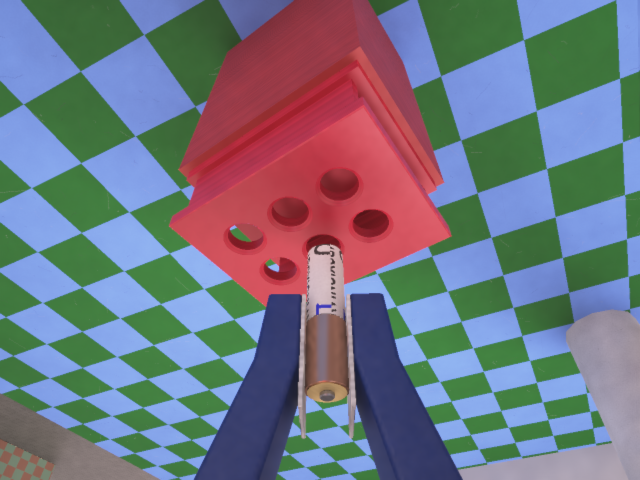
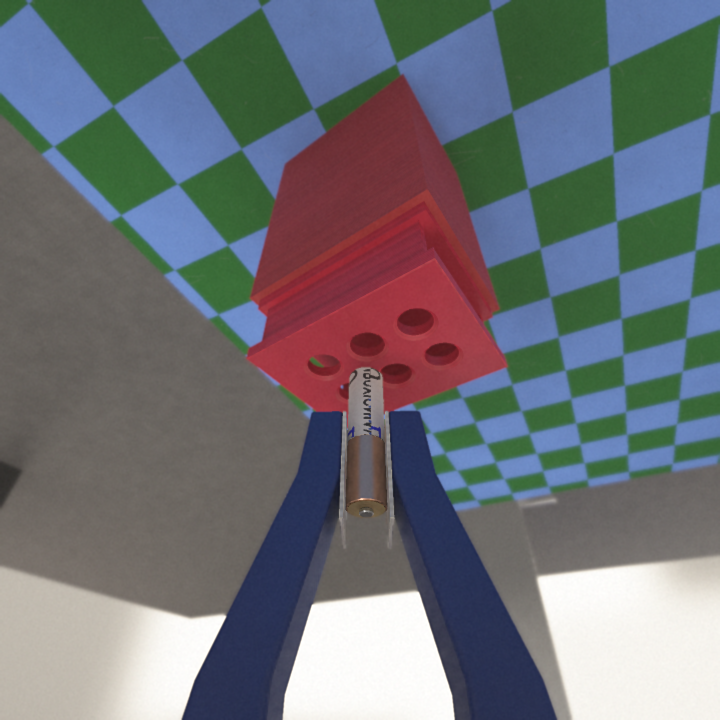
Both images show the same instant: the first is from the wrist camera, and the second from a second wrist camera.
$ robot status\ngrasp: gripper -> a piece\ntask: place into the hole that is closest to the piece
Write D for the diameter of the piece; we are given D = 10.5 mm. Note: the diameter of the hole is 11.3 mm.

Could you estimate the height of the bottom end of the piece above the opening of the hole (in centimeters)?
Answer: 0.8
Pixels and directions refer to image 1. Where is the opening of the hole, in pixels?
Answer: (323, 250)
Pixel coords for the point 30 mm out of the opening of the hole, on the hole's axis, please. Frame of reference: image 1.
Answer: (323, 325)
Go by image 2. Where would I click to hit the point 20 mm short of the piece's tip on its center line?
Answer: (366, 429)
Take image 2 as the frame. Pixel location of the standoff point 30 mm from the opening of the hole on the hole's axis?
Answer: (368, 427)
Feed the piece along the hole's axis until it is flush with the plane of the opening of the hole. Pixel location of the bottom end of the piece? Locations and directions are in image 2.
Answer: (365, 358)
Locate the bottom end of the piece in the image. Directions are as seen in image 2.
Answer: (365, 377)
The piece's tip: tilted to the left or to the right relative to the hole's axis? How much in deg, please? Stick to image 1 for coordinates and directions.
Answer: 0°
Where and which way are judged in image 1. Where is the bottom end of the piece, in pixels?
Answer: (325, 255)
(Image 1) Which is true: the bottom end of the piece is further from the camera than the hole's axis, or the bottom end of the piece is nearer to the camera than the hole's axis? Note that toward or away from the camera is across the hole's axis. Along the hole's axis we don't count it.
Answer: Nearer
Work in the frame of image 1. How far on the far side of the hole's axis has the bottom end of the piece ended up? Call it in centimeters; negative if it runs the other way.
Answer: -0.5
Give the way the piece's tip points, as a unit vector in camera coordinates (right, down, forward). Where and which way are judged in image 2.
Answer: [0.01, -0.72, 0.70]
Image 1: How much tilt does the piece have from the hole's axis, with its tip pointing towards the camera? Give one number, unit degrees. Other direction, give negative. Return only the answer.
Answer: 3
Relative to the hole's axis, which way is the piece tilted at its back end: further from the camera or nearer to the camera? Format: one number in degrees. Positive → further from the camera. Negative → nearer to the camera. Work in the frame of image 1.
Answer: 3
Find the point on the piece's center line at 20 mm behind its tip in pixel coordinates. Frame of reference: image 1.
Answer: (325, 309)
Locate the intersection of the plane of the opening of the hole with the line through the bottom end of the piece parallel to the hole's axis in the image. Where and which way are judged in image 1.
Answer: (324, 237)
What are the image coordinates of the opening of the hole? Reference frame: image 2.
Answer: (367, 347)
